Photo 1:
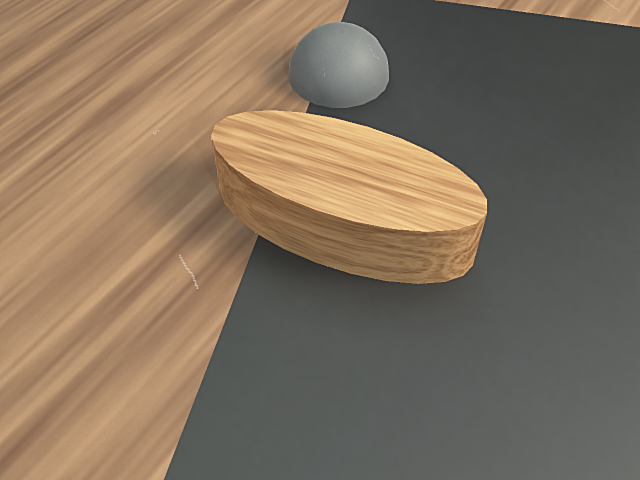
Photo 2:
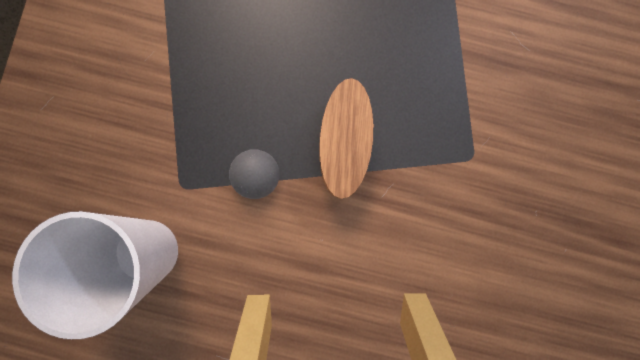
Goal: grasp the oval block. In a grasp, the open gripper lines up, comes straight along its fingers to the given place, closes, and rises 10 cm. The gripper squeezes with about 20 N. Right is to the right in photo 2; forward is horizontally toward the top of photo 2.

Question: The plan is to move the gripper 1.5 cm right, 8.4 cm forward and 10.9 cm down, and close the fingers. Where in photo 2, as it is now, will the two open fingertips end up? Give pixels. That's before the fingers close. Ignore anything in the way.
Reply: (308, 158) and (382, 158)

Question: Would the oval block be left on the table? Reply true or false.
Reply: false

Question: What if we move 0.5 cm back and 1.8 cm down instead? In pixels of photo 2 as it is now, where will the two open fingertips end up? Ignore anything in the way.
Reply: (275, 305) and (392, 304)
